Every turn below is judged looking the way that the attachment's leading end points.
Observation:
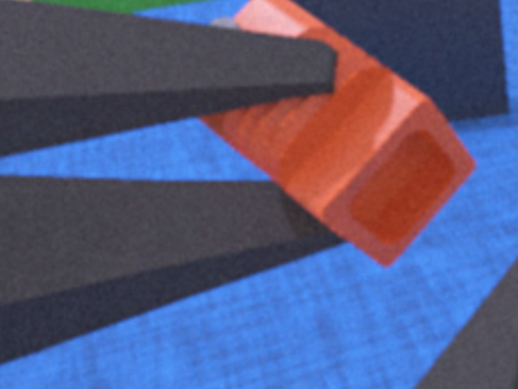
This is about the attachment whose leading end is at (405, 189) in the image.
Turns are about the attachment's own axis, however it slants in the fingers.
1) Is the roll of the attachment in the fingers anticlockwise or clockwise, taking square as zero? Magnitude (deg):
Clockwise, 9°
